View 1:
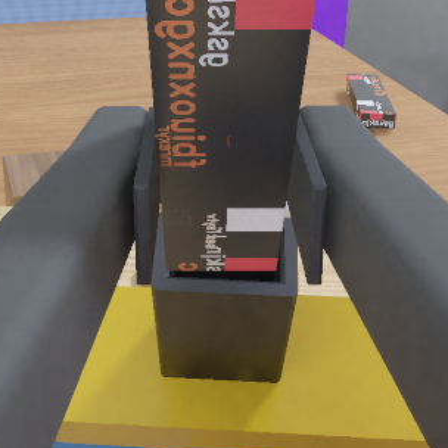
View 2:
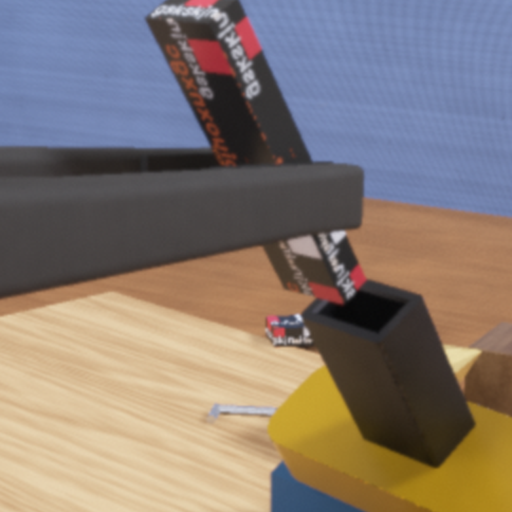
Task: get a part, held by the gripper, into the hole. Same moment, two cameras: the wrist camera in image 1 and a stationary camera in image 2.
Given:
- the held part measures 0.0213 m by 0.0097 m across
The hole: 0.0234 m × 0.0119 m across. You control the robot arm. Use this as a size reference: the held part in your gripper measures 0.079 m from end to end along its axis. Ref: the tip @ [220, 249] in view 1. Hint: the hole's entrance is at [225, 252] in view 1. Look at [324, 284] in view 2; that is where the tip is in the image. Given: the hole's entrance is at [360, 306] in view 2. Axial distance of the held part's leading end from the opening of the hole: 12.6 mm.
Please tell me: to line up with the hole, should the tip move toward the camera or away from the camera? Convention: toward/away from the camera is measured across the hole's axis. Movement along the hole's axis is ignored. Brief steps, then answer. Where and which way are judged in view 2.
View 2: tip at [324, 284], hole at [360, 306]
View 1: tip at [220, 249], hole at [225, 252]
Let g be the gap along the axis, d the offset away from view 2's camera, and s the offset to the right in view 2
s ≈ -5.8 mm
In view 2 it looks 8.7 mm out along the axis: 0.81 g + 0.59 d + 0.01 s = 8.7
In view 1 it looks -1.0 mm across the axis (right is positive): -0.85 d + 0.53 s = -1.0
Solving: g = 12.6 mm, d = -2.4 mm
=> away
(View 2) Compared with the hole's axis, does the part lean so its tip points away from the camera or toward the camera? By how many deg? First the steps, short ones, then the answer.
Tip at [324, 284]
50 mm back along its center line: [245, 121]
If it were straight, that would be at [245, 121]
The difference has a component of 0.0 px away from the camera
At about 2.01 px/mm, that's 0.0 / 2.01 = 0.0 mm
Its tail end leans asin(0.0 / 50) = 0° that way
=> 0°
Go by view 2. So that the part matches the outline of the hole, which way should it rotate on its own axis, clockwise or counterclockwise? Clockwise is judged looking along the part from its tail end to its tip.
clockwise
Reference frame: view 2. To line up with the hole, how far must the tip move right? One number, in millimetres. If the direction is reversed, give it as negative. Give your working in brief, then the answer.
Tip at [324, 284], hole at [360, 306]
Gap along the axis ≈ 12.6 mm
Pushed straight in, it lands at [342, 320]
Its miss has a component of 22.2 px left
Scale that way ≈ 3.8 px/mm
Offset = 22.2 / 3.8 = 5.8 mm
=> 5.8
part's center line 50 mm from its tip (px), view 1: [225, 84]
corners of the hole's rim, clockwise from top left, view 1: [172, 226], [280, 231], [280, 280], [168, 274]
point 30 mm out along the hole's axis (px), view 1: [229, 173]
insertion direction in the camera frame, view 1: [0.01, 0.59, 0.81]
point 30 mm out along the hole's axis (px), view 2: [318, 216]
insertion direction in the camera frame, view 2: [0.31, 0.68, 0.67]
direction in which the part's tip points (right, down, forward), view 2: [0.31, 0.68, 0.67]
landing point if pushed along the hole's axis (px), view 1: [219, 278]
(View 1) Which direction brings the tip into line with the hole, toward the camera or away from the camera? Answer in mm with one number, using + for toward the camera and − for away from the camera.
-6.2
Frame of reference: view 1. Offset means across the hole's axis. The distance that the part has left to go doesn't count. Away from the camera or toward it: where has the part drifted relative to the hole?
Toward it
